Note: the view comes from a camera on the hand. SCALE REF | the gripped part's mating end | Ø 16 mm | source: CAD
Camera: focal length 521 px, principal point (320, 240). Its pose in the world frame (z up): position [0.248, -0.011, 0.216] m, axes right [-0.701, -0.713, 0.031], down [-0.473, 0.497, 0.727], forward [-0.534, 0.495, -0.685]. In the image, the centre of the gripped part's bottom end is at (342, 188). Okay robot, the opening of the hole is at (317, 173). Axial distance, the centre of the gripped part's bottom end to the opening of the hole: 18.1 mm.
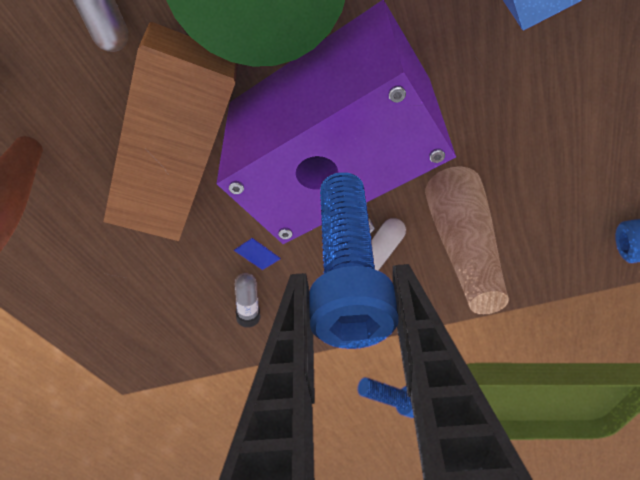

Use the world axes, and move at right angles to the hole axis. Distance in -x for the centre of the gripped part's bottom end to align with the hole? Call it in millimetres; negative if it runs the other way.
0
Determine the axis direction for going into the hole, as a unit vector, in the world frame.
[0.00, 0.00, -1.00]
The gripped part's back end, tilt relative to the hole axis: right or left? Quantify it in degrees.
0°
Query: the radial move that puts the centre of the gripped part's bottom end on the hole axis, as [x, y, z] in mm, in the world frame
[0.3, 11.5, 0.0]
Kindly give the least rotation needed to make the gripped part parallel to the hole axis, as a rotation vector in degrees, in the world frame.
[0, 0, 0]
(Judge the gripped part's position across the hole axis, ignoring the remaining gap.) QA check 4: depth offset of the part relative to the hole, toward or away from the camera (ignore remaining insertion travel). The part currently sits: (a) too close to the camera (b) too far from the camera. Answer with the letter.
a
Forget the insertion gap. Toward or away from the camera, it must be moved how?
Away from the camera
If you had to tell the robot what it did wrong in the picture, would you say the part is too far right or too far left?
I'd say it's too far right.
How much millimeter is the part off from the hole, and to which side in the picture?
9 mm to the right
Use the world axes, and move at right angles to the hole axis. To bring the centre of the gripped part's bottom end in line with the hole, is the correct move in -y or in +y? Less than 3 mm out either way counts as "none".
+y
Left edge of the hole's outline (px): (295, 174)
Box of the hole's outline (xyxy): [295, 156, 338, 189]
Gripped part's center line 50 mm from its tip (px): (352, 303)
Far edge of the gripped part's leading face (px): (342, 203)
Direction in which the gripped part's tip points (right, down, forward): [-0.03, -0.73, 0.68]
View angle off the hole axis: 39°
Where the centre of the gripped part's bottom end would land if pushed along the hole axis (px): (339, 156)
